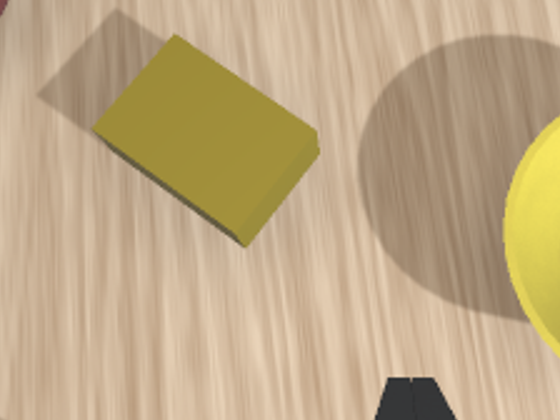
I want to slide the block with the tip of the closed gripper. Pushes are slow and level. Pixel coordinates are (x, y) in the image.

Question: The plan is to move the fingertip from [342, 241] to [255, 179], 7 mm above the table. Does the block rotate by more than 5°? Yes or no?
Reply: No

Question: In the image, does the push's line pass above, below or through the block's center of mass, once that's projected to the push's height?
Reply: Through it

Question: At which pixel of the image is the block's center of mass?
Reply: [210, 141]
